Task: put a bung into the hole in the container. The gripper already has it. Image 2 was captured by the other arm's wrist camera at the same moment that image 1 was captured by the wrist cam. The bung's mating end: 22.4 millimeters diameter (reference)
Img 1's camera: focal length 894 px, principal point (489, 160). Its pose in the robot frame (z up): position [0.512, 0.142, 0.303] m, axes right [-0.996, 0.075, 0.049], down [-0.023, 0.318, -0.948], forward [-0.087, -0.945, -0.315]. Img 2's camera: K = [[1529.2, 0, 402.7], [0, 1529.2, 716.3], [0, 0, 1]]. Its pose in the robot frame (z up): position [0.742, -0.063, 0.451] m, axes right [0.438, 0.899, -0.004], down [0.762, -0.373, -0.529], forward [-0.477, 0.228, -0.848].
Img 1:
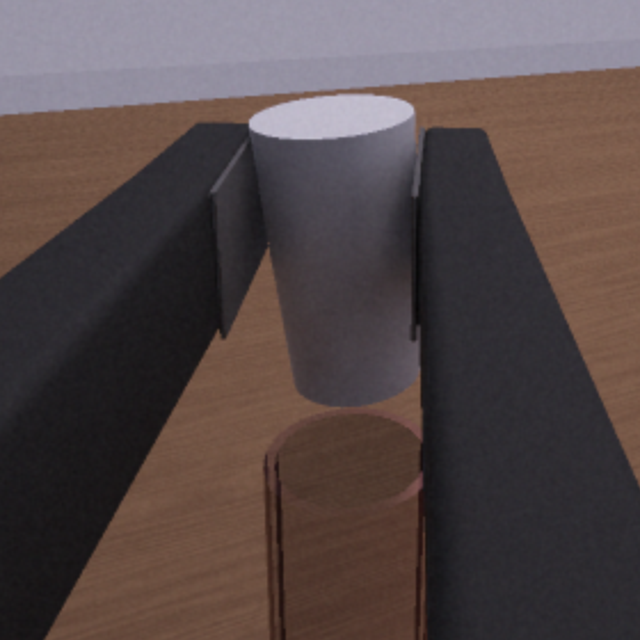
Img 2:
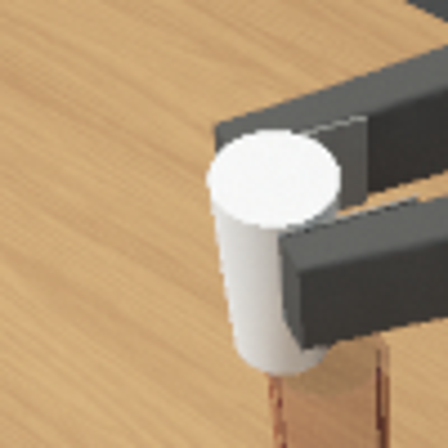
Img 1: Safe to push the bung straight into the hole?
No. Swing the bung's top 5 degrees right, pivoting on its tip. Shift the bung 1 mm left and 9 mm to the near side. Then guide it straight in.
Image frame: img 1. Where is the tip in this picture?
(357, 371)
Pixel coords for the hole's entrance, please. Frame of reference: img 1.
(350, 457)
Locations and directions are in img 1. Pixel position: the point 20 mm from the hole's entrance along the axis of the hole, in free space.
(351, 342)
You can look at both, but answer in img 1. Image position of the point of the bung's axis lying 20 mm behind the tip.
(346, 256)
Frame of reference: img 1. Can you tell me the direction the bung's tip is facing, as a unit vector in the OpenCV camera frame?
[0.04, 0.95, 0.32]
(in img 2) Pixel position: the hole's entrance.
(327, 356)
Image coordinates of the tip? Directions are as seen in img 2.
(283, 336)
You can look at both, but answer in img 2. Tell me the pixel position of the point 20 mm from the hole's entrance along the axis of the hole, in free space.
(322, 284)
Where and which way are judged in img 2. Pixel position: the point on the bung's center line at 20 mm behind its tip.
(279, 266)
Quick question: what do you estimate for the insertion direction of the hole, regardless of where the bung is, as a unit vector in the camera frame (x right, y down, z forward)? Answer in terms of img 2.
[0.00, 0.53, 0.85]
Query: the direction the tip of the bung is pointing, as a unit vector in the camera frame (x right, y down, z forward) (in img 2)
[-0.03, 0.46, 0.89]
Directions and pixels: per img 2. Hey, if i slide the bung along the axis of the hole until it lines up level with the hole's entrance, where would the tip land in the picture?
(286, 369)
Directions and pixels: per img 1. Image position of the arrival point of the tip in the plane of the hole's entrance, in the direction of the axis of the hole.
(357, 421)
